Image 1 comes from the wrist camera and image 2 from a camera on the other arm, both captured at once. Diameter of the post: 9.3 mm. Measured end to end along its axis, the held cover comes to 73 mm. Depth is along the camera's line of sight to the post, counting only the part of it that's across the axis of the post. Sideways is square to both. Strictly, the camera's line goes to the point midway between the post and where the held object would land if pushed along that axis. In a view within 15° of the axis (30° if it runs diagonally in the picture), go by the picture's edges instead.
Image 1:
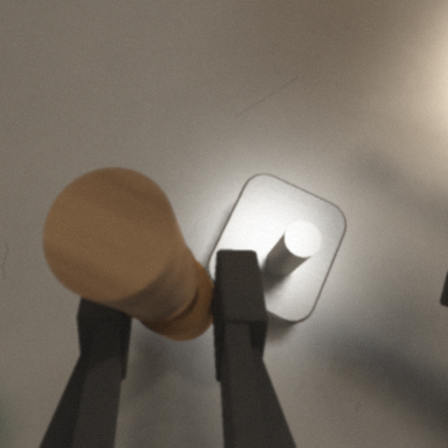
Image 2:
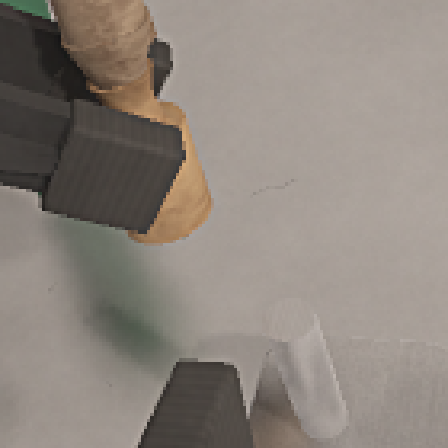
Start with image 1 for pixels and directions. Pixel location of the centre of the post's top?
(303, 238)
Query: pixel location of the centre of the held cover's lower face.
(181, 303)
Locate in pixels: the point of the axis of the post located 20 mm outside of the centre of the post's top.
(322, 218)
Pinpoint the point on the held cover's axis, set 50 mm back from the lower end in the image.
(143, 265)
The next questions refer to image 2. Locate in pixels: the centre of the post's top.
(288, 319)
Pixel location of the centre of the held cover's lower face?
(169, 215)
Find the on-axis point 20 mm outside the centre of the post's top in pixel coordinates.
(261, 238)
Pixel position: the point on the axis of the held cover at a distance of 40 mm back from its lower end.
(104, 25)
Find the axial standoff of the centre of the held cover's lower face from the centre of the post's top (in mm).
2.0 mm
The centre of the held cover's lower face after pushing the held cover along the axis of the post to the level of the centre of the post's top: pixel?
(172, 222)
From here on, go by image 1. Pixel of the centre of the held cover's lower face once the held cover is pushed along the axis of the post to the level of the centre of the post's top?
(181, 304)
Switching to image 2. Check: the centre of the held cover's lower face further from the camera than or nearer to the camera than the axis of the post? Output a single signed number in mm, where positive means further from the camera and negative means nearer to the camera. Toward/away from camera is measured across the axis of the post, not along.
32.4
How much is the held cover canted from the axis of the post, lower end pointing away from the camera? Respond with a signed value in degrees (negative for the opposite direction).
-8.0
